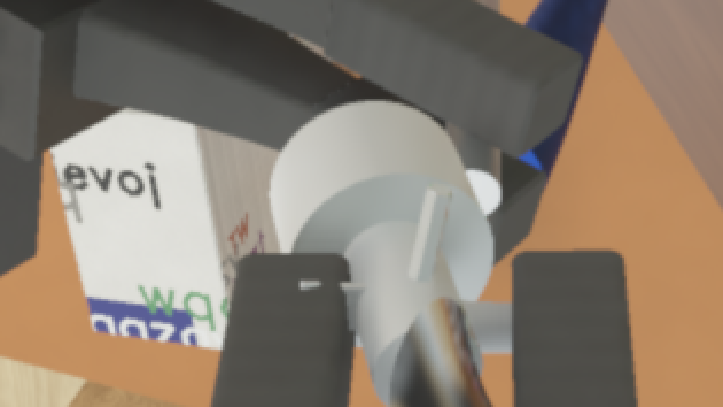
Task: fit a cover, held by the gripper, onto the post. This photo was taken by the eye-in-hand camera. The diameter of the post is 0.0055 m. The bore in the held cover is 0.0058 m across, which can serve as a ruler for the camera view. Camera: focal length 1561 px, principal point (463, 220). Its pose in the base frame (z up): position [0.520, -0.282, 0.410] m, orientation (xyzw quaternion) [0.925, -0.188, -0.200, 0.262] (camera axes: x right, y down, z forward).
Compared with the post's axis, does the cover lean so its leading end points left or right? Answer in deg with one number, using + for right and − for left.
-13
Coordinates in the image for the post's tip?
(471, 194)
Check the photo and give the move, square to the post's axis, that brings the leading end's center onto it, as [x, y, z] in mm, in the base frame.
[4.4, -10.4, -2.4]
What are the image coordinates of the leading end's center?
(366, 185)
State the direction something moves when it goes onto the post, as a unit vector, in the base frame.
[-0.22, 0.13, -0.97]
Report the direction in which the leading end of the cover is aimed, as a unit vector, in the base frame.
[-0.44, 0.18, -0.88]
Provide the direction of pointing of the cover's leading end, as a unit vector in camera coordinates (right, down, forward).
[-0.22, -0.52, 0.82]
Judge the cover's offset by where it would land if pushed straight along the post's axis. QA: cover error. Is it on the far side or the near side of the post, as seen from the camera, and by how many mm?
Near side, 6.4 mm
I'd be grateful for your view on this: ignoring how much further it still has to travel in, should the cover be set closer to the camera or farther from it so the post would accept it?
farther
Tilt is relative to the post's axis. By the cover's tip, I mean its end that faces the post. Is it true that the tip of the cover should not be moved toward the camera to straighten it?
No
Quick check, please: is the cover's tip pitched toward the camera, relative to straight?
No
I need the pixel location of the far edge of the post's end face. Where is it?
(469, 217)
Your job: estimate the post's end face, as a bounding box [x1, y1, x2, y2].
[442, 170, 500, 217]
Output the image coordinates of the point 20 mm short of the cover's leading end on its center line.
(410, 317)
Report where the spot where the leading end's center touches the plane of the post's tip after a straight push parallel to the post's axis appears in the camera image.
(372, 130)
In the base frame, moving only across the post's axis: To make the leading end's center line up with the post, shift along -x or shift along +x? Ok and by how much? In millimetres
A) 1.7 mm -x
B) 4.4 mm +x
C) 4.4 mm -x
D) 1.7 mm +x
B
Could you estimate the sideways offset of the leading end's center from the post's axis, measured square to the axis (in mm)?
11.6
